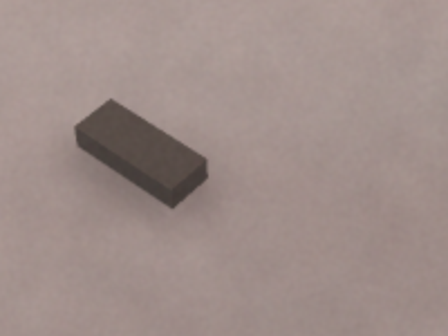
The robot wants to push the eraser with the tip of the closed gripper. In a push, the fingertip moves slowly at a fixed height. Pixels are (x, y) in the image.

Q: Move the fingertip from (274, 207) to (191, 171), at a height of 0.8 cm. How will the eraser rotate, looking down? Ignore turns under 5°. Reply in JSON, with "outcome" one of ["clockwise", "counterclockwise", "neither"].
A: {"outcome": "neither"}
